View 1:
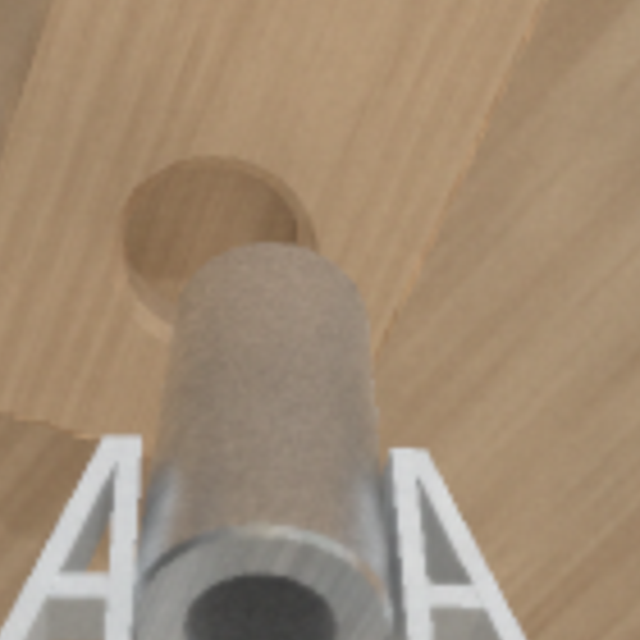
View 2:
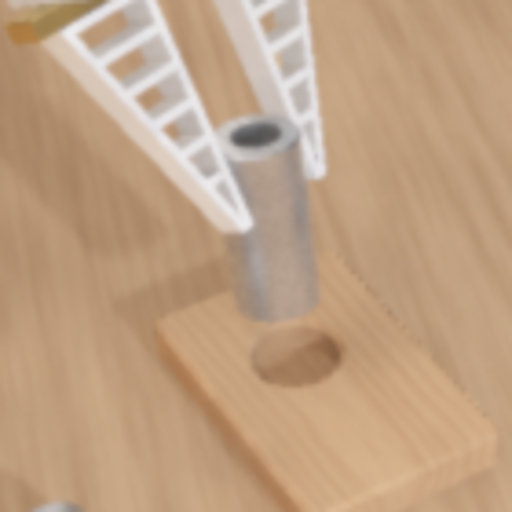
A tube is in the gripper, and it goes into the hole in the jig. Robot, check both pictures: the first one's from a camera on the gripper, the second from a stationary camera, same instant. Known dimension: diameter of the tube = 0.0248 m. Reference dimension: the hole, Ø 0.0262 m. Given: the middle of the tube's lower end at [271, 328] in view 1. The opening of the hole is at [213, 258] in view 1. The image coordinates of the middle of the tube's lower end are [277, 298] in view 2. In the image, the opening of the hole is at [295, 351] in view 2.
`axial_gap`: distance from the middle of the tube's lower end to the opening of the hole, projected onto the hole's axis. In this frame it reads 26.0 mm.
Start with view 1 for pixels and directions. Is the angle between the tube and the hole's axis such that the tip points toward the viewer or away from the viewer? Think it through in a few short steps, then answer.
If it were straight, the tube would be seen about 23° from end-on
It's seen about 32° from end-on
Its tail end leans 32 - 23 = 9° away from the viewer, so its tip points toward the viewer
Final answer: Toward

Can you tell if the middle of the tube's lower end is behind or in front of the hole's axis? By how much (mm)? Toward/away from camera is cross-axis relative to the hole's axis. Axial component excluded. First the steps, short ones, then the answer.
View 1: tip at [271, 328], hole at [213, 258]
View 2: tip at [277, 298], hole at [295, 351]
Let g be the gap along the axis, d the offset away from view 1's camera, and s the offset to the right in view 1
s ≈ 6.6 mm
In view 1 it looks 9.4 mm out along the axis: 0.34 g + 0.94 d - 0.05 s = 9.4
In view 2 it looks 15.2 mm out along the axis: 0.72 g + 0.38 d - 0.58 s = 15.2
Solving: g = 25.9 mm, d = 1.0 mm
Final answer: 1.0 mm behind
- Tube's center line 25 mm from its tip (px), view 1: [267, 449]
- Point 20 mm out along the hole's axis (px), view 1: [217, 310]
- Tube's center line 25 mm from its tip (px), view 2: [267, 222]
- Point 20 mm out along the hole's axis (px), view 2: [293, 301]
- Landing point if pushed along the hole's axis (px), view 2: [280, 363]
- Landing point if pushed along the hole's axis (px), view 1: [259, 258]

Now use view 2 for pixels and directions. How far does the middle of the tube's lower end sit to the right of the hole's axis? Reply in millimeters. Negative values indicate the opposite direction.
-4.4

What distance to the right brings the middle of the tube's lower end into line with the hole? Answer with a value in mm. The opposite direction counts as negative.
+4.4
